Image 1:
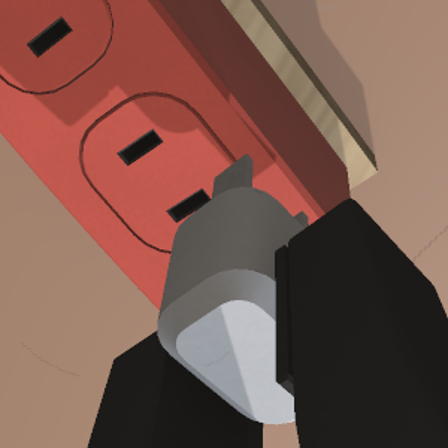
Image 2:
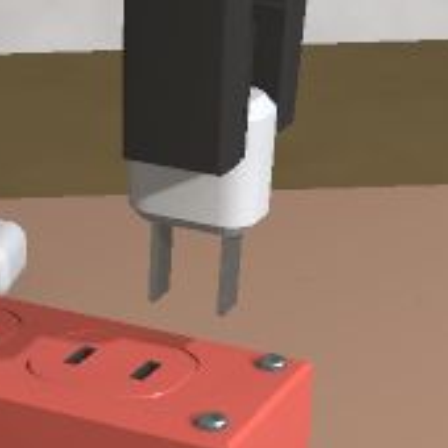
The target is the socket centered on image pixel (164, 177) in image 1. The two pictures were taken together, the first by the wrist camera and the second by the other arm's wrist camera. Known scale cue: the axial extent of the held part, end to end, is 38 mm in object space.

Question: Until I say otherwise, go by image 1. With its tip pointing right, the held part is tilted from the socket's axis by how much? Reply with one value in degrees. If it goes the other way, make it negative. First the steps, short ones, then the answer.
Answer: Tip at (261, 196)
30 mm back along its center line: (259, 322)
If it were straight, that would be at (250, 317)
The difference has a component of 9.5 px right
At about 8.52 px/mm, that's 9.5 / 8.52 = 1.1 mm
Its back end leans asin(1.1 / 30) = 2° that way, so its tip points left
=> -2
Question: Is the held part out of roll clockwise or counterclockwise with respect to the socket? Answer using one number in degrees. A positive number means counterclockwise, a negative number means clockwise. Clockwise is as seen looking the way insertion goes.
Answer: 4
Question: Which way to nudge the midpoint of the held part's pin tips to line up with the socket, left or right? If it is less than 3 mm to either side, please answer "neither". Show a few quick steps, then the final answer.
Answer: Tip at (261, 196), socket at (164, 177)
Gap along the axis ≈ 7.8 mm
Pushed straight in, it lands at (264, 173)
Its miss has a component of 96.3 px right
Scale that way ≈ 6.27 px/mm
Offset = 96.3 / 6.27 = 15.4 mm
=> Left
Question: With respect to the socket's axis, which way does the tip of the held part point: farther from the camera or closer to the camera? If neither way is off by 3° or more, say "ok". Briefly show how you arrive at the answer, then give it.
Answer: If it were straight, the held part would be seen about 28° from end-on
It's seen about 30° from end-on
Its back end leans 30 - 28 = 2° farther from the camera, so its tip points closer to the camera
=> ok
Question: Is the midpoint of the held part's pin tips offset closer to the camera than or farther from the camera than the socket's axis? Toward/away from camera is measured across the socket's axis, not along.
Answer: Closer
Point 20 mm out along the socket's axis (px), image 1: (142, 242)
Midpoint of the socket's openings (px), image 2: (112, 362)
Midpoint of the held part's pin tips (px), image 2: (192, 303)
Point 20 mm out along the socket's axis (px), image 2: (111, 253)
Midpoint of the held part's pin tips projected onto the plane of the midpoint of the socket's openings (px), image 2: (191, 343)
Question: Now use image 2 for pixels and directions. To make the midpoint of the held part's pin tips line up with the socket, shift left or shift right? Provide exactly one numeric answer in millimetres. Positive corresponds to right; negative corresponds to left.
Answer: -13.7
